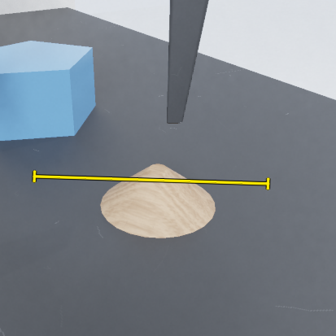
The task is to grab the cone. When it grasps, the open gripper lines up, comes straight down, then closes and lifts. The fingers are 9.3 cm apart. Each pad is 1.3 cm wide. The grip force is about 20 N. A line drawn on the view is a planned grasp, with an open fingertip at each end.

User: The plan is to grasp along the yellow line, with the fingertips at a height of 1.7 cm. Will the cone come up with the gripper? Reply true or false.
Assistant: false
